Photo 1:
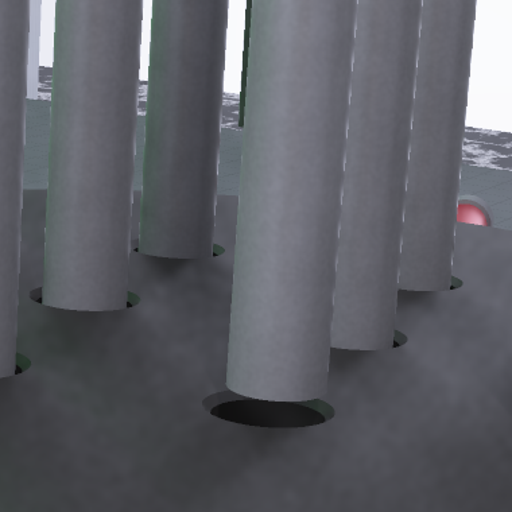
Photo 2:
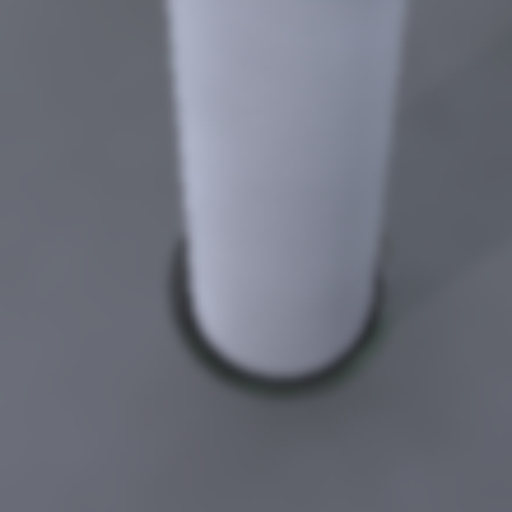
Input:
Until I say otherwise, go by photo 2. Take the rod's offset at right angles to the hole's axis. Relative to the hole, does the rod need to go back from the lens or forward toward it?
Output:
Back from the lens, 0.9 mm.
